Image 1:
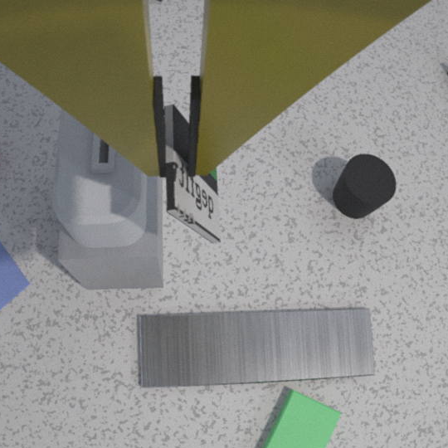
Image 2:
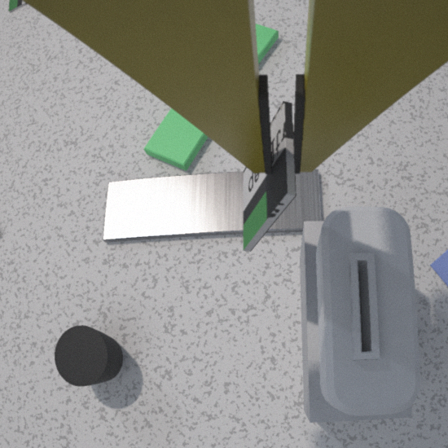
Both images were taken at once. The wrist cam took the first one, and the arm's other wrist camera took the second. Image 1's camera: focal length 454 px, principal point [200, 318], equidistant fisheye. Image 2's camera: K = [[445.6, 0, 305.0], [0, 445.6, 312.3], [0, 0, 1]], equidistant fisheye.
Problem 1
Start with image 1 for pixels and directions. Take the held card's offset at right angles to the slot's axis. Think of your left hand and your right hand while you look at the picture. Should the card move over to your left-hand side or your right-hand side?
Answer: It should move over to the left-hand side.
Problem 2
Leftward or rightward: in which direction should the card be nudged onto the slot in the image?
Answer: Leftward
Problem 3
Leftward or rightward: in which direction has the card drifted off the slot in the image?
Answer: Rightward
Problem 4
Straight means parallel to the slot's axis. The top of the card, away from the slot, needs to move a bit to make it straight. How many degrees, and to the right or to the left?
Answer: 21° to the right
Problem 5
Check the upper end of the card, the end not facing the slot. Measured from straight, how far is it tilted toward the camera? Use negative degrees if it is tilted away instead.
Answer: 3°
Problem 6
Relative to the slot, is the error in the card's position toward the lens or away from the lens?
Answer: Toward the lens
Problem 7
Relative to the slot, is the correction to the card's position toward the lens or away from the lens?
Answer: Away from the lens
